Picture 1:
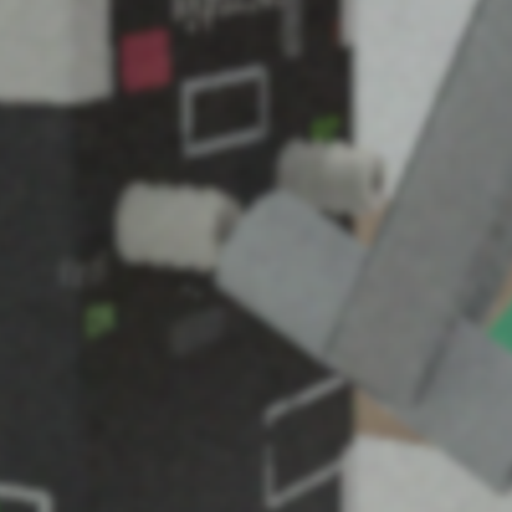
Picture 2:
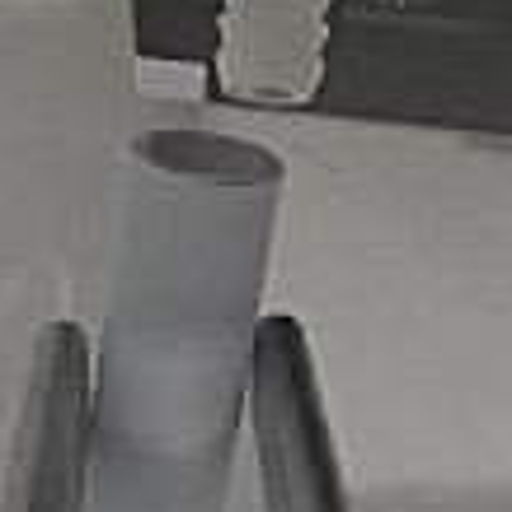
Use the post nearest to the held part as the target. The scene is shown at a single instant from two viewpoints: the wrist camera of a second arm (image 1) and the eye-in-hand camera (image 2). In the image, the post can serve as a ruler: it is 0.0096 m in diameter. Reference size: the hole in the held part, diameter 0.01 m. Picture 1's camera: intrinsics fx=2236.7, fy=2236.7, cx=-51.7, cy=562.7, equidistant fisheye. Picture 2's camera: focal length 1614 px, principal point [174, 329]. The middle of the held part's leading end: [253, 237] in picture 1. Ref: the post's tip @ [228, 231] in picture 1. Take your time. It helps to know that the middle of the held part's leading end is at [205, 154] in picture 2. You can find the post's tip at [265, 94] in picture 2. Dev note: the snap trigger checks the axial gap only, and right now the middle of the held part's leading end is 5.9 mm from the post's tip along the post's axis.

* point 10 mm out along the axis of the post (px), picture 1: [303, 238]
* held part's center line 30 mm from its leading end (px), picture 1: [456, 387]
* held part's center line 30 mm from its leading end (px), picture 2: [159, 458]
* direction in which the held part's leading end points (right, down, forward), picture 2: [0.13, -0.90, -0.41]
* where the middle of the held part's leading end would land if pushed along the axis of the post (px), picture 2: [213, 87]
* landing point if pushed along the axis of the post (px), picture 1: [209, 233]
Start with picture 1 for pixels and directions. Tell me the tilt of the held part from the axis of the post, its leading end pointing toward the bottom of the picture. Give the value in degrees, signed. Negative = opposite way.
-28
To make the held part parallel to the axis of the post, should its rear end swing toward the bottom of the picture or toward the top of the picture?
up
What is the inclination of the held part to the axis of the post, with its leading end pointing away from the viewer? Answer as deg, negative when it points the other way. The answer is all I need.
-4
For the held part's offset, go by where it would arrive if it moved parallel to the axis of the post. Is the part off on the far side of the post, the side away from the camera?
No
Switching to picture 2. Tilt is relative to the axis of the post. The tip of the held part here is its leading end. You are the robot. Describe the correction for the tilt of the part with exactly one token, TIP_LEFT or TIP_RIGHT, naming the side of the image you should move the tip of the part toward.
TIP_LEFT
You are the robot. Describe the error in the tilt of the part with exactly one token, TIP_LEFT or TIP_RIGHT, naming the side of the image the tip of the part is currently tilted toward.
TIP_RIGHT
